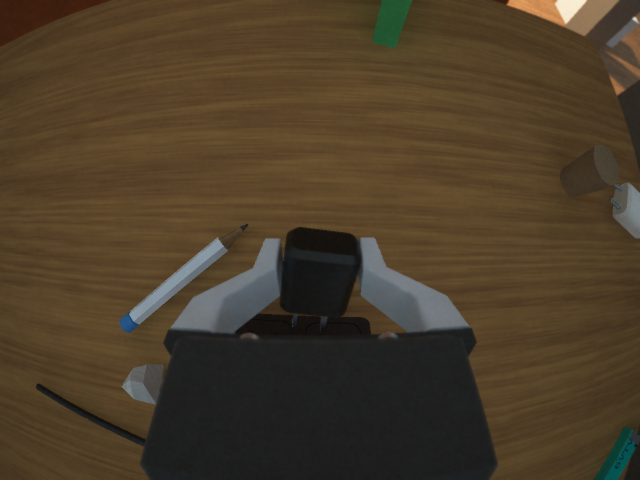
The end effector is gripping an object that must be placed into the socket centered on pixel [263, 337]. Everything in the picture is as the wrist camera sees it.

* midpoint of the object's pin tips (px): (307, 325)
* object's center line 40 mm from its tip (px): (321, 259)
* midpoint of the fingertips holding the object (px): (320, 253)
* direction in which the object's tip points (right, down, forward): [-0.15, 0.79, 0.60]
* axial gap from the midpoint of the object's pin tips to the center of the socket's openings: 9.3 mm
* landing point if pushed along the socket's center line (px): (307, 337)
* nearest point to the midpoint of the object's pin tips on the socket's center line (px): (261, 325)
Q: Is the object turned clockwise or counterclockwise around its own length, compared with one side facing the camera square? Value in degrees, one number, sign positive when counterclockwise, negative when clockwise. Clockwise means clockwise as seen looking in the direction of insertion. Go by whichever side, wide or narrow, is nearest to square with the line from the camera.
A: 7
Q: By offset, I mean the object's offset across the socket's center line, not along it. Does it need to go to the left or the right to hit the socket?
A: left
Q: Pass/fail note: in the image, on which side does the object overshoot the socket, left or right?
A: Right
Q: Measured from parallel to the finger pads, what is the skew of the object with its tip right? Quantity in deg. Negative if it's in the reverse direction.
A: -9
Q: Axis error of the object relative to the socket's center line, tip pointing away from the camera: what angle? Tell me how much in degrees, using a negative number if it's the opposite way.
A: 1
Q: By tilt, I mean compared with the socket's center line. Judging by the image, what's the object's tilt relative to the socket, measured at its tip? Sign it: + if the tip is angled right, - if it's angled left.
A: -6°
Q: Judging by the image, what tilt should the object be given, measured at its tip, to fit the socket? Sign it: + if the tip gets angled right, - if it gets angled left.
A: 6°
